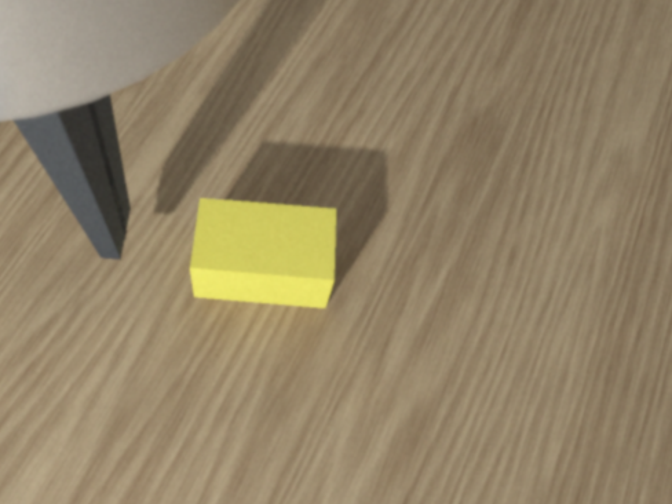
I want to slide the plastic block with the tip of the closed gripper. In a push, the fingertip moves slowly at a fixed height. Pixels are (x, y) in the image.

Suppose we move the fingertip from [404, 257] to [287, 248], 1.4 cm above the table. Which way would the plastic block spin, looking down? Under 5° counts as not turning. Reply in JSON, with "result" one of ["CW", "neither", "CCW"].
{"result": "neither"}

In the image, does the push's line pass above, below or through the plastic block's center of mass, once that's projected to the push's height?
Through it
